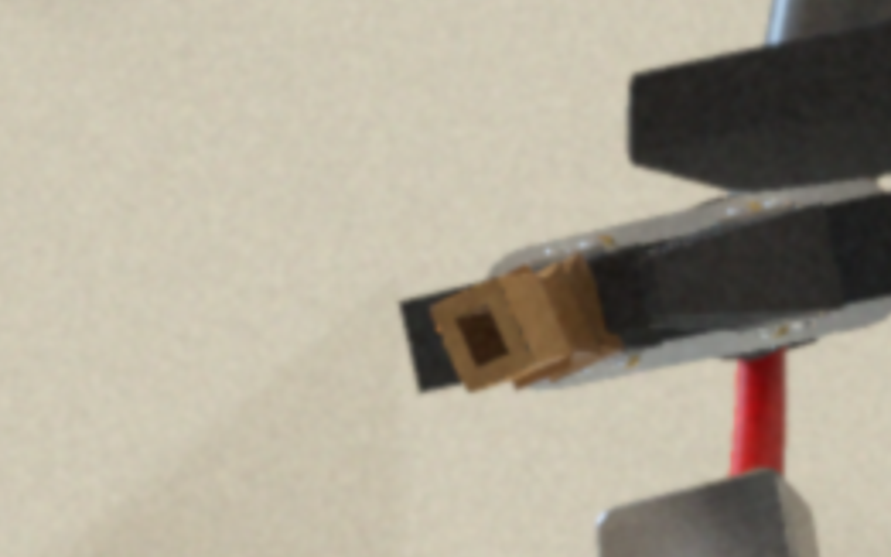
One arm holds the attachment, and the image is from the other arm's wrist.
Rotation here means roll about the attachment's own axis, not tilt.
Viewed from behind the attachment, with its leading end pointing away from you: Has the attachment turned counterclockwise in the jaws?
no

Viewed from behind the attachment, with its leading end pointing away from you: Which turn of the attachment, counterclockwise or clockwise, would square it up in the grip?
counterclockwise

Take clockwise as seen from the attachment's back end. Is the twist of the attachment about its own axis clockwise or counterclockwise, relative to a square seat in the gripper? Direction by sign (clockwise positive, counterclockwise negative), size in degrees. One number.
+12

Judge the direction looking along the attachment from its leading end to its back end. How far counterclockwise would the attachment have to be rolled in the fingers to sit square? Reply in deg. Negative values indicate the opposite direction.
-12
